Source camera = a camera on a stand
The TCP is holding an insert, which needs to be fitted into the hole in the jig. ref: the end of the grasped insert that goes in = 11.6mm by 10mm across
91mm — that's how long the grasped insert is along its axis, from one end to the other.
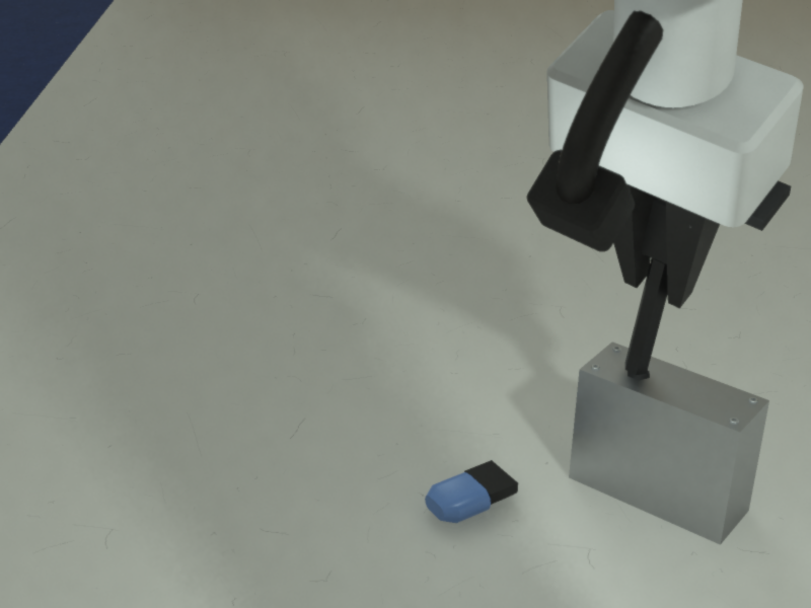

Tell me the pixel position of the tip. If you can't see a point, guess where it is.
(635, 367)
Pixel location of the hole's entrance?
(638, 373)
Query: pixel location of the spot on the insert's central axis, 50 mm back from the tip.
(658, 279)
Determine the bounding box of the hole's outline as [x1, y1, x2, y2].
[627, 367, 649, 380]
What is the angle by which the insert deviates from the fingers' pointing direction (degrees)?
19.3 degrees
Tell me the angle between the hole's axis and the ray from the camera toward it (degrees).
57.5 degrees
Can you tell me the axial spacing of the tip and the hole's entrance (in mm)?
1.8 mm
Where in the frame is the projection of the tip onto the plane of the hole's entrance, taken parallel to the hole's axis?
(635, 371)
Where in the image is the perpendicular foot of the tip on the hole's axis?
(638, 370)
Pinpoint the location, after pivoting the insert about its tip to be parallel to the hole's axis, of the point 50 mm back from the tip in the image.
(647, 273)
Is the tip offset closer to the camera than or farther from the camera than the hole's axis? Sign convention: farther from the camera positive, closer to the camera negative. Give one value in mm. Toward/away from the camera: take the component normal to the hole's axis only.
1.9
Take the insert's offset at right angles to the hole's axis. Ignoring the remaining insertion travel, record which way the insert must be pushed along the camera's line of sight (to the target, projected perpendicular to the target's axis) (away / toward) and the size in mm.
Toward, 1.9 mm
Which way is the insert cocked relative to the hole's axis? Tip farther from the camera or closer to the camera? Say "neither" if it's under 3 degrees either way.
farther
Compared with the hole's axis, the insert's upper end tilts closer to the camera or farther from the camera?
closer
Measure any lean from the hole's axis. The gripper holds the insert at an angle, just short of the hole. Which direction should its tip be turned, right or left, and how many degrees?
Right, 5.9 degrees
